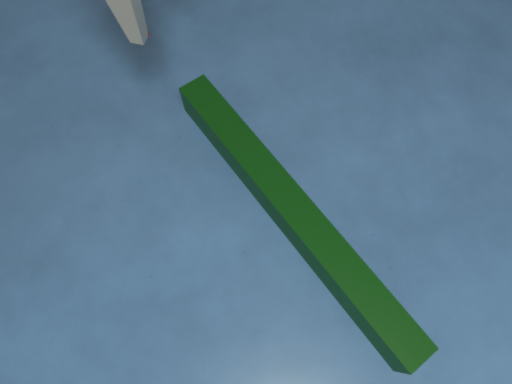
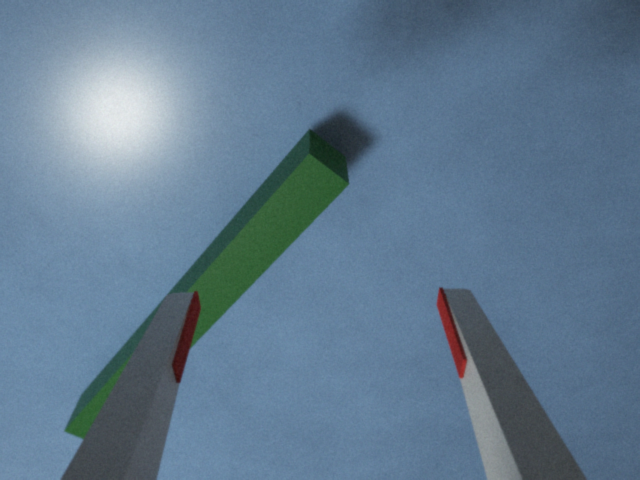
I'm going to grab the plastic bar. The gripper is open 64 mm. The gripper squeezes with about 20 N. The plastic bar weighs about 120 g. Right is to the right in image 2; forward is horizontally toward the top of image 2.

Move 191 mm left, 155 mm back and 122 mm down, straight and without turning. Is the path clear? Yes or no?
No
